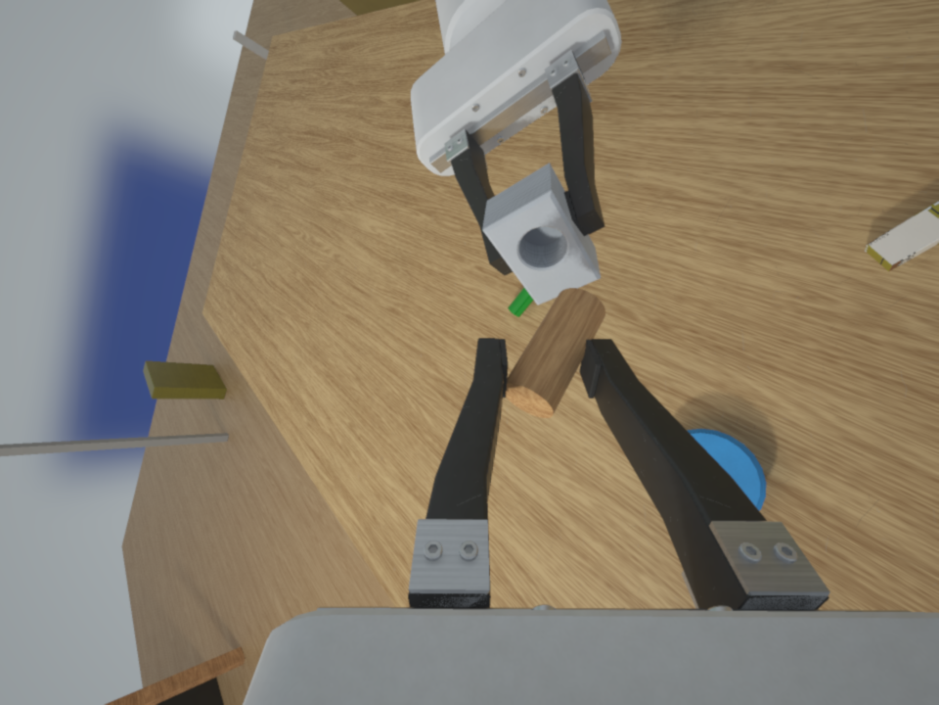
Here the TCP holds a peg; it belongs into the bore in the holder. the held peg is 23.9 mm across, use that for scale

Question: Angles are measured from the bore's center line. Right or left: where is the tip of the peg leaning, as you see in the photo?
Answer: right
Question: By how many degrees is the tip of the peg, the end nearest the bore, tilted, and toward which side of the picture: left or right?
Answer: 28° to the right
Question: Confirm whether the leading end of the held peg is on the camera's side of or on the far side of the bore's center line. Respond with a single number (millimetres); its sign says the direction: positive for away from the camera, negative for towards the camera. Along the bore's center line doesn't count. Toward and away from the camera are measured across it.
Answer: 13.2
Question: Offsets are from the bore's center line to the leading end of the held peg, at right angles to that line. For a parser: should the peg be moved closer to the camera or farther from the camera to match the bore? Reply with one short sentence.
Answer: It should be moved closer to the camera.
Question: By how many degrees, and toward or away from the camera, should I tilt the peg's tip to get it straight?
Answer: 7 degrees, away from the camera.
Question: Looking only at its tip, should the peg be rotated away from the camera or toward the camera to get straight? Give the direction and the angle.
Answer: Away from the camera, 7°
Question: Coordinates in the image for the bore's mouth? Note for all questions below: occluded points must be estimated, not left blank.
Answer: (542, 249)
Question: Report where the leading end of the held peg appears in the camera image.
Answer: (580, 306)
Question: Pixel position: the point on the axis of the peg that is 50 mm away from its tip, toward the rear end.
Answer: (532, 390)
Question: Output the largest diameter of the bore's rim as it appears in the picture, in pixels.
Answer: 49 px
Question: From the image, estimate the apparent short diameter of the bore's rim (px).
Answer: 41 px
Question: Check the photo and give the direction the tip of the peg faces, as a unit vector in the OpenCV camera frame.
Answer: [0.52, -0.75, 0.41]
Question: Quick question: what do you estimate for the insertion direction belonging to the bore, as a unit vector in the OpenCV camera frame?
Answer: [0.10, -0.74, 0.67]
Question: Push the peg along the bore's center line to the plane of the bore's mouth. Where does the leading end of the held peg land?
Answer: (576, 266)
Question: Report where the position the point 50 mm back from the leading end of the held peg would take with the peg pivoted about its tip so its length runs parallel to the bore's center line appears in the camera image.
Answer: (591, 391)
